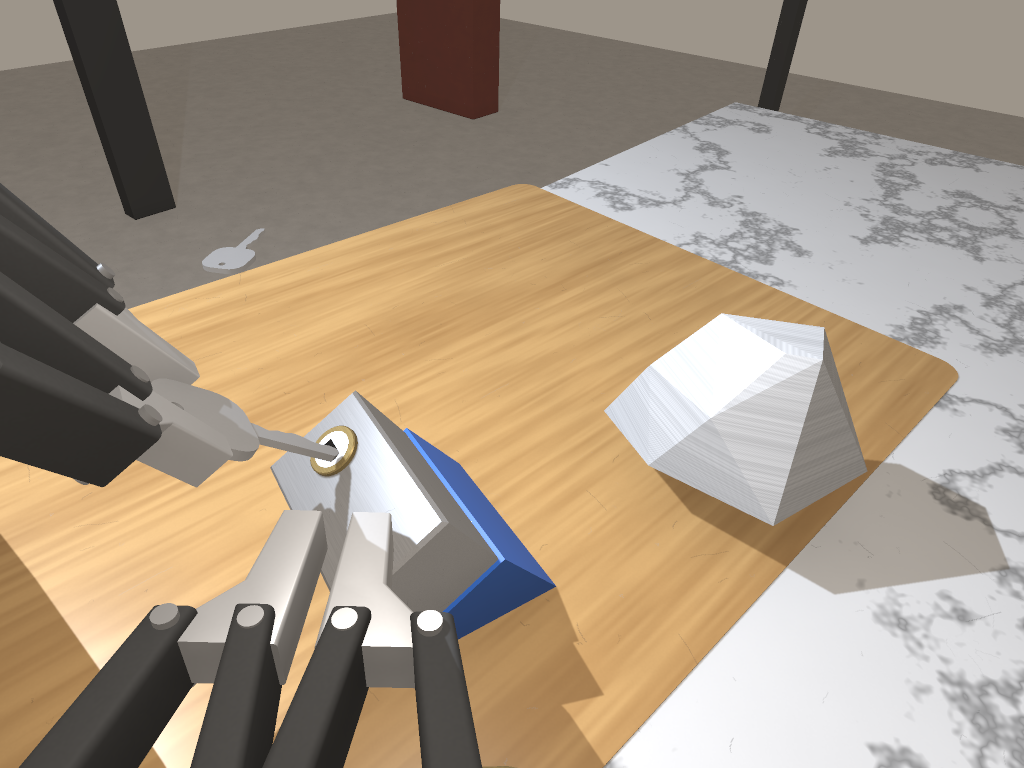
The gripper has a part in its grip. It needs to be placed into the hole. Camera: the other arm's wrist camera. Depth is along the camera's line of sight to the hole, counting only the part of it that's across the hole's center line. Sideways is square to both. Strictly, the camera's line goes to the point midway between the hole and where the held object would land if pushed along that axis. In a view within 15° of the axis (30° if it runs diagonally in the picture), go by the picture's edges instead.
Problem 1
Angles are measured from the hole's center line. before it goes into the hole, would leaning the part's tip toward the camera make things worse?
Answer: yes

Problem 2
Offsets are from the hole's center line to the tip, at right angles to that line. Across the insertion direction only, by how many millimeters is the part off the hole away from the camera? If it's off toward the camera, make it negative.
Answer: -5.4 mm

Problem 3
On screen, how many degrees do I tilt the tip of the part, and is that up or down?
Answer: 16°, down
